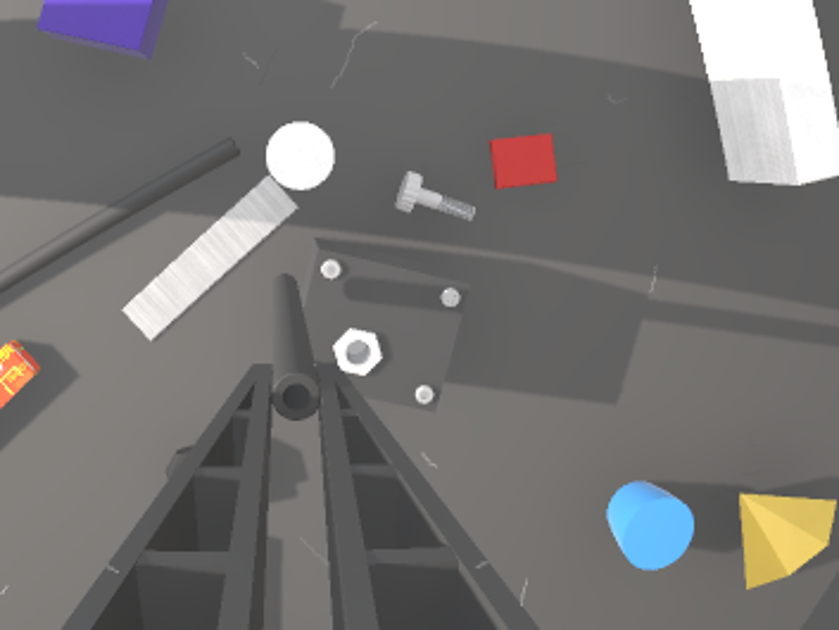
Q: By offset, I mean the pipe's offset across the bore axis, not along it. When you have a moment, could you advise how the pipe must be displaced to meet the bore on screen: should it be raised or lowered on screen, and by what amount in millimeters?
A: Lowered, 23.1 mm
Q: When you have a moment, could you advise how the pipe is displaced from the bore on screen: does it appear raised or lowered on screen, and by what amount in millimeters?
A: Raised, 23.1 mm
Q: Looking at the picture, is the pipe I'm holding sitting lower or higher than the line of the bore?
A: higher
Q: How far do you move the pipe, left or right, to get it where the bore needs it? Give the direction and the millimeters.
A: 23.6 mm right
